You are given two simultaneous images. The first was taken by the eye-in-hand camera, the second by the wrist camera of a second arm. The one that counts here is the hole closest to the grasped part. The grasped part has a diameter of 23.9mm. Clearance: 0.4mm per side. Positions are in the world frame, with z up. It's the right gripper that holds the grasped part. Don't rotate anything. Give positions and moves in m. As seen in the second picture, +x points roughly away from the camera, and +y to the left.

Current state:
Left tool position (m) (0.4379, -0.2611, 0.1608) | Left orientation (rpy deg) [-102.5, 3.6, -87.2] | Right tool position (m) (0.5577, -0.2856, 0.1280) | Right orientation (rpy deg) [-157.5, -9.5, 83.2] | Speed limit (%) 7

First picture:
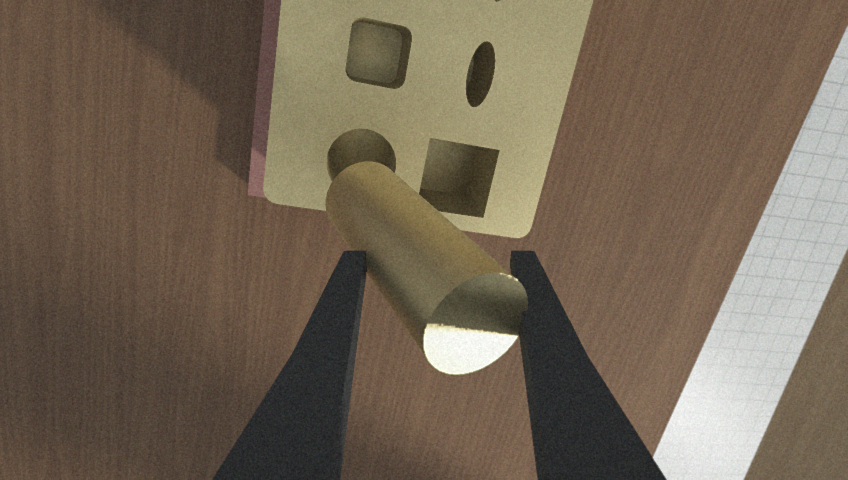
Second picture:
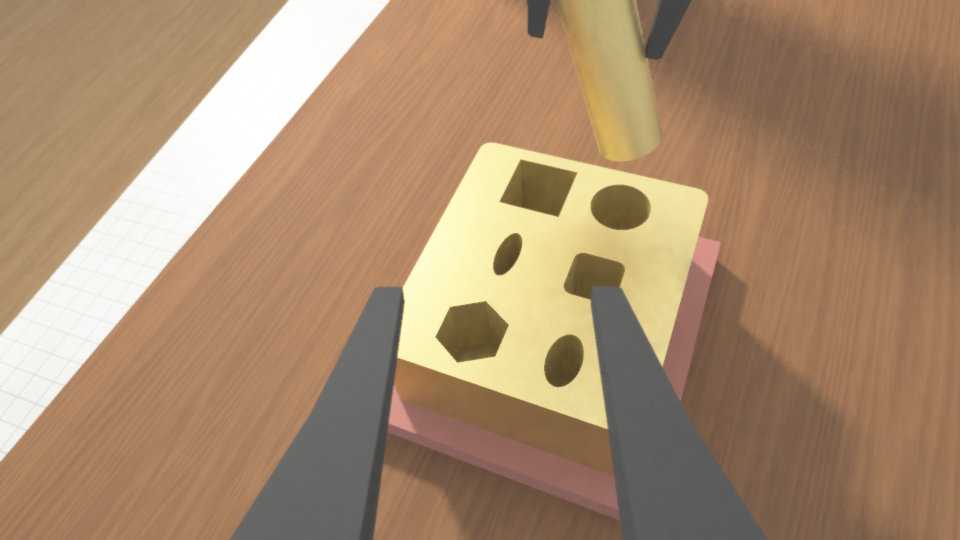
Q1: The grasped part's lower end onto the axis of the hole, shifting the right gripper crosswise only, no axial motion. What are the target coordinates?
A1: (0.5538, -0.2848, 0.1280)

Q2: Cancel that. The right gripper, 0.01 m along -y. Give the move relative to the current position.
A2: (0.0000, -0.0100, 0.0000)

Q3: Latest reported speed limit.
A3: 7%
